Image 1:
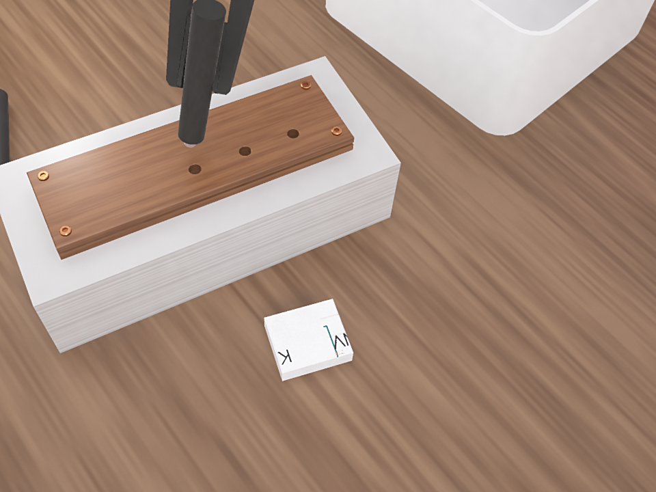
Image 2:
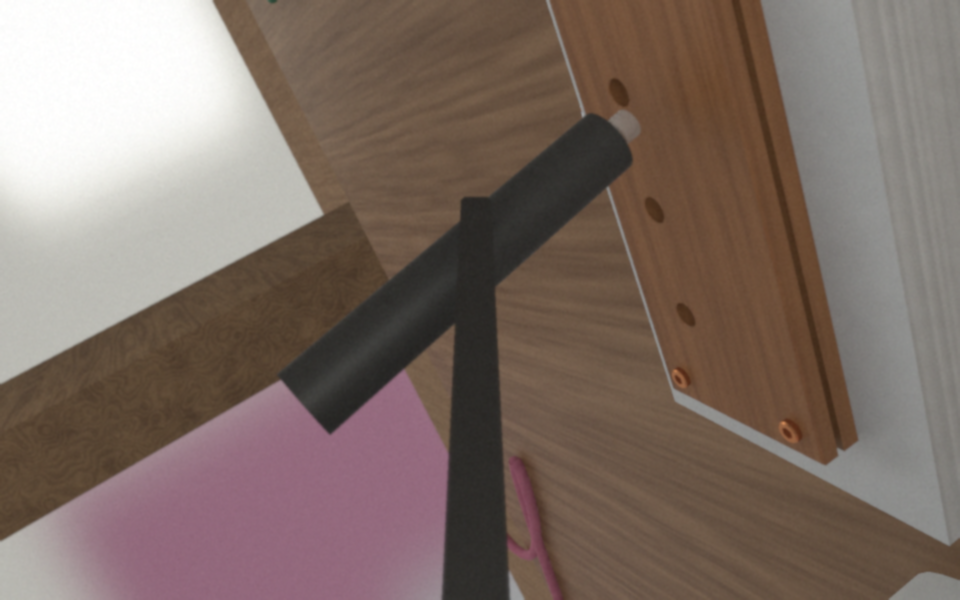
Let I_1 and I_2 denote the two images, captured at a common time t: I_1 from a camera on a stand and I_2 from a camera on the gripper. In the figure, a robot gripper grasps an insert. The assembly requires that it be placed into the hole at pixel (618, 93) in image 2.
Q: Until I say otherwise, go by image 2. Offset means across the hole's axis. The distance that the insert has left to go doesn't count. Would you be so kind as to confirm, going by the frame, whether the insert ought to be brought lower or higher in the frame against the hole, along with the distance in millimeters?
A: Higher, 4.8 mm
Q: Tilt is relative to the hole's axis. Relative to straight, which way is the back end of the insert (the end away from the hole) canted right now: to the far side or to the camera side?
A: Far side
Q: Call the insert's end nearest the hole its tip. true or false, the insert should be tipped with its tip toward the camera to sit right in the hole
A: false
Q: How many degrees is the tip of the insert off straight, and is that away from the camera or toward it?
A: 5°, toward the camera
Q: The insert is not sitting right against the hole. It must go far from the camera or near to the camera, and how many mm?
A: Far from the camera, by 7.7 mm.
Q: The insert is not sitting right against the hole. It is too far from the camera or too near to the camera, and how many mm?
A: Too near to the camera, by 7.7 mm.
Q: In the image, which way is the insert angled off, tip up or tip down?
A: Tip up
